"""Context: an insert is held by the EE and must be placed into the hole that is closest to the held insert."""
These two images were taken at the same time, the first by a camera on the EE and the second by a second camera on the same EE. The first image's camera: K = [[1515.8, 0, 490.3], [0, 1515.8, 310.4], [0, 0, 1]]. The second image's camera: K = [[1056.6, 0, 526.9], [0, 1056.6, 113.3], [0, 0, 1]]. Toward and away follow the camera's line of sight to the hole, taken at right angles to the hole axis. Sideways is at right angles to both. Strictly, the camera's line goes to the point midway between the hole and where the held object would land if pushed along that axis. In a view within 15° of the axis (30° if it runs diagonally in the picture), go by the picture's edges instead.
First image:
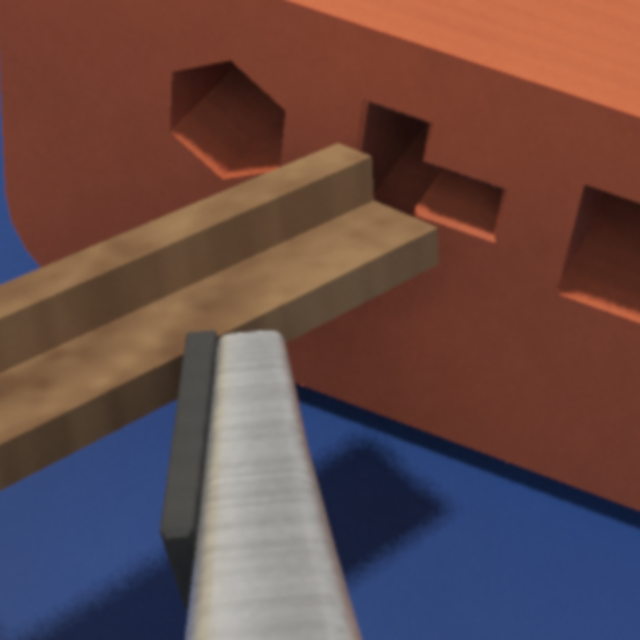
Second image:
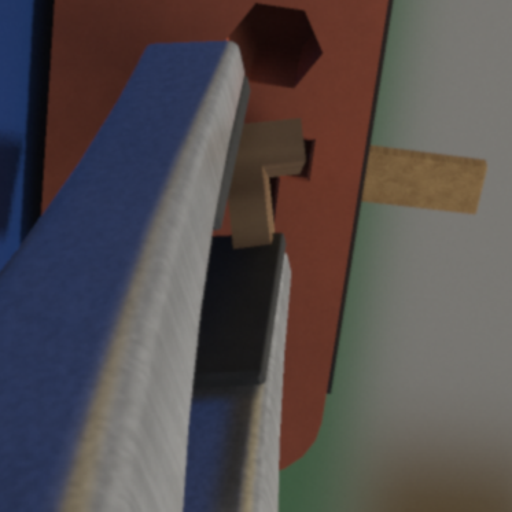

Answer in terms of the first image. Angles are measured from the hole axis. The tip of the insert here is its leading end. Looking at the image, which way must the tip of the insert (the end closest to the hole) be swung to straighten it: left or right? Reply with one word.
left
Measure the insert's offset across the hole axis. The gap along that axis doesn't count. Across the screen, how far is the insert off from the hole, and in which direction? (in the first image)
1.1 mm to the left
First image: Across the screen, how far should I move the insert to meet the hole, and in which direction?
1.1 mm to the right
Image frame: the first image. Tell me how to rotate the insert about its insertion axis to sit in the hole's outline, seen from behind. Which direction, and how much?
Clockwise, 14 degrees
